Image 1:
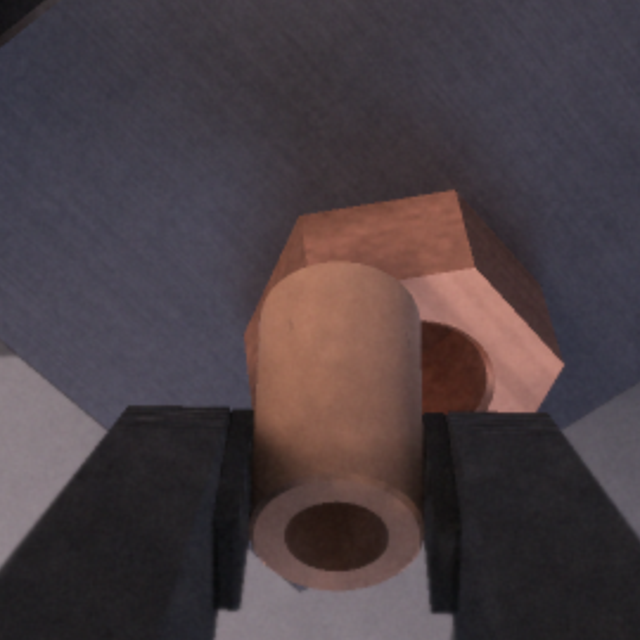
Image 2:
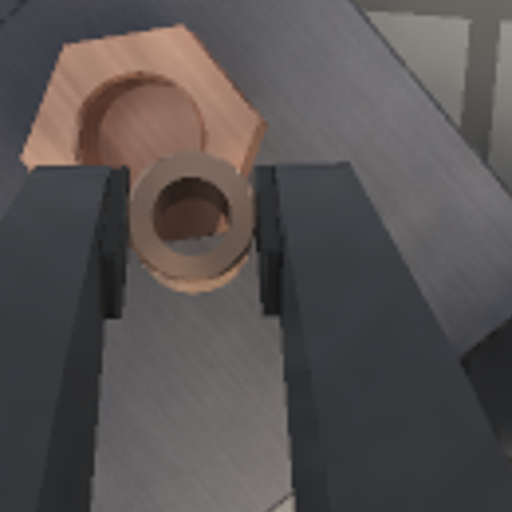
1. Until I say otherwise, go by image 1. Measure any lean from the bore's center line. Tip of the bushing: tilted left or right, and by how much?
Right by 7°
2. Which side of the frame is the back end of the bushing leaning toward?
Left
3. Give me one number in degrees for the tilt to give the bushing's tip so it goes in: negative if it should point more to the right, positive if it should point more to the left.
+7°
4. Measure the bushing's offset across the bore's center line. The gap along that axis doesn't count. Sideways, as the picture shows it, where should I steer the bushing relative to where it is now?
Further right
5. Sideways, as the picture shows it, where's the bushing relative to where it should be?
Too far left
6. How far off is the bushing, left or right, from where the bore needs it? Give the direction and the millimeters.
4.1 mm left
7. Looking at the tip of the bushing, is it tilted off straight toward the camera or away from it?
Toward
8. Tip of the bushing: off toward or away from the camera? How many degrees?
Toward, 4°
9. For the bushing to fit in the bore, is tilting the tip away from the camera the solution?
Yes
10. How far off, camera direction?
10.2 mm too close to the camera.
